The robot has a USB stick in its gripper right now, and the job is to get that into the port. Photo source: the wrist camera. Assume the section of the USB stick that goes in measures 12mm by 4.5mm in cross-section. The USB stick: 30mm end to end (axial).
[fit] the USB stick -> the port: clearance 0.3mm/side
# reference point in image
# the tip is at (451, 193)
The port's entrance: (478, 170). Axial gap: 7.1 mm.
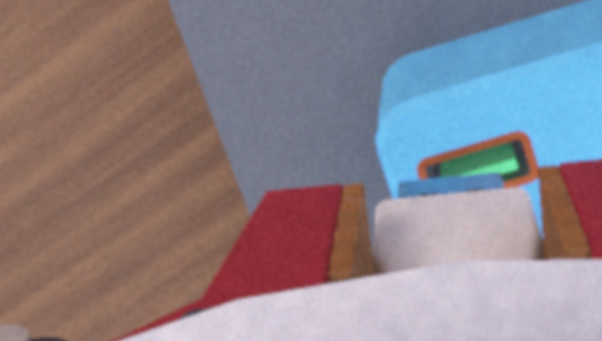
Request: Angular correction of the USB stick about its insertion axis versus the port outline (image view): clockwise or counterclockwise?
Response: counterclockwise

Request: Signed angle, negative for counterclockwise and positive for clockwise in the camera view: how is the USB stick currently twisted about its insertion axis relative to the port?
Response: 12°

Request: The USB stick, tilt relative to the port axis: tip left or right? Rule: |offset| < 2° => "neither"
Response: neither

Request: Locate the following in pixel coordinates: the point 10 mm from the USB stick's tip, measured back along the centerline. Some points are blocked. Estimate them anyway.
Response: (454, 228)

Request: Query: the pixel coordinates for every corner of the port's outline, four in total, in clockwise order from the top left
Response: (423, 166), (521, 137), (532, 174), (435, 202)

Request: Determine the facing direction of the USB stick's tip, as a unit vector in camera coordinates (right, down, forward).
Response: [-0.01, -0.26, 0.96]

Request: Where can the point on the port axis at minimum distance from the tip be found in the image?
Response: (481, 191)

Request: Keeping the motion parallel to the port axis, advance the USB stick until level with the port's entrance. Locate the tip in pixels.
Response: (449, 172)
